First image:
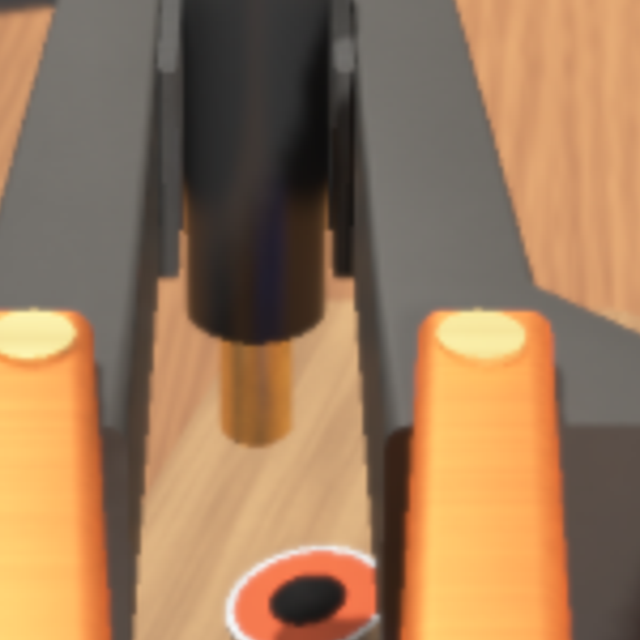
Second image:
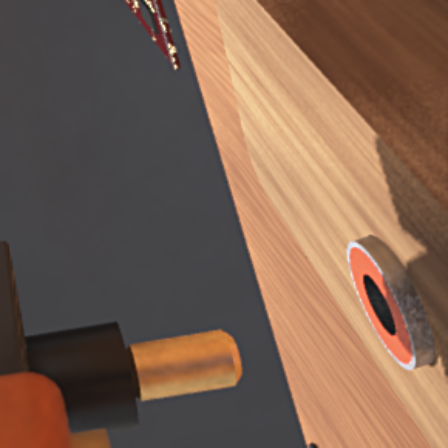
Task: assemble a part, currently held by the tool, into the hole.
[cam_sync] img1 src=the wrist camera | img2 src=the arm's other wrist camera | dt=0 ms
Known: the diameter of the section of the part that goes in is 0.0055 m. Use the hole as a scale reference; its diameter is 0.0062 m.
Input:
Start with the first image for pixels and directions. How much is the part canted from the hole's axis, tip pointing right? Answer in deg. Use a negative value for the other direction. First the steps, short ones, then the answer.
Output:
Tip at [256, 433]
30 mm back along its center line: [256, 74]
If it were straight, that would be at [181, 82]
The difference has a component of 74.8 px right
At about 14.06 px/mm, that's 74.8 / 14.06 = 5.3 mm
Its tail end leans asin(5.3 / 30) = 10° that way, so its tip points left
Answer: -10
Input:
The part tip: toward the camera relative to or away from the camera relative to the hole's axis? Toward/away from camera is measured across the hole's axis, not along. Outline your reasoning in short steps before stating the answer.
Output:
The first image: tip at [256, 433], hole at [307, 599]
The second image: tip at [235, 356], hole at [379, 304]
Let g be the gap along the axis, d the offset away from the first image's camera, and s the offset to the right in the first image
s ≈ -1.2 mm
In the first image it looks 12.5 mm out along the axis: 0.79 g + 0.61 d = 12.5
In the second image it looks 14.6 mm out along the axis: 0.97 g + 0.22 d - 0.11 s = 14.6
Solving: g = 14.5 mm, d = 1.7 mm
Answer: away
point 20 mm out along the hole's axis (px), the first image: [261, 380]
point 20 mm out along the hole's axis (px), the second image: [182, 370]
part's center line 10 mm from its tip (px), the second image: [136, 372]
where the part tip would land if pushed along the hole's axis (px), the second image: [375, 309]
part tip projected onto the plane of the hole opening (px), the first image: [289, 589]
